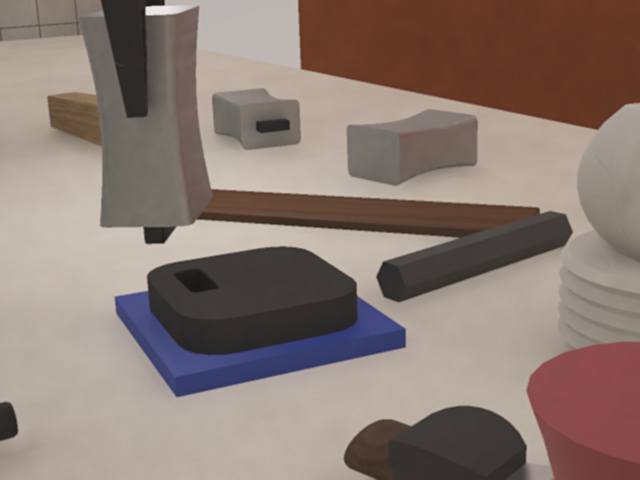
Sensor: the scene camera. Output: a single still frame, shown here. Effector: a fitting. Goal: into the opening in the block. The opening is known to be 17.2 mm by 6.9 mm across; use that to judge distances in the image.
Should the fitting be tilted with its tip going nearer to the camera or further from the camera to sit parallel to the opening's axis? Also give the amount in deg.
0°
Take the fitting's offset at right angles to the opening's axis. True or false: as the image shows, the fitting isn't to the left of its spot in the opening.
False
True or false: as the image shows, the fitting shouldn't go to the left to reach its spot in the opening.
True
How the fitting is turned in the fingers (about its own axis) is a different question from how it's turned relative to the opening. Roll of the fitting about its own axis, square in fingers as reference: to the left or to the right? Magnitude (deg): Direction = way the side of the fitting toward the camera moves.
7° left
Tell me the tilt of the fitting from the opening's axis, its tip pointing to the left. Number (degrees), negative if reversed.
0
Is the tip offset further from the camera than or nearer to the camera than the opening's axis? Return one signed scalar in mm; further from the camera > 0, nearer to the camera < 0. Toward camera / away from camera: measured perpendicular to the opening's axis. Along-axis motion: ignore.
-4
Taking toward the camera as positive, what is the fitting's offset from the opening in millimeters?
4 mm
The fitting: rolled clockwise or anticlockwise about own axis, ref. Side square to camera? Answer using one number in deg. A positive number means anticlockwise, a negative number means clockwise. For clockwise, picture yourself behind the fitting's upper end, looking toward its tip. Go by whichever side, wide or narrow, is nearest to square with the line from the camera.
-14
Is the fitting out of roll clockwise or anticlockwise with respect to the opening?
Clockwise
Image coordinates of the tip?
[161, 235]
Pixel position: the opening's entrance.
[195, 280]
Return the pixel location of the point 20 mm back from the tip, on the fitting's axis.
[154, 154]
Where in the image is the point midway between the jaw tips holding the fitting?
[146, 104]
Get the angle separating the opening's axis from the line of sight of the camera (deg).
71
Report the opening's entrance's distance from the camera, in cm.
24.8 cm
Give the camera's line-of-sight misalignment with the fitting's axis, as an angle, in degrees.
74
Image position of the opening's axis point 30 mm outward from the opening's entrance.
[186, 162]
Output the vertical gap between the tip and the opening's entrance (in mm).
13
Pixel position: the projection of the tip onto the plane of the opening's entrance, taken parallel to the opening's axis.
[165, 287]
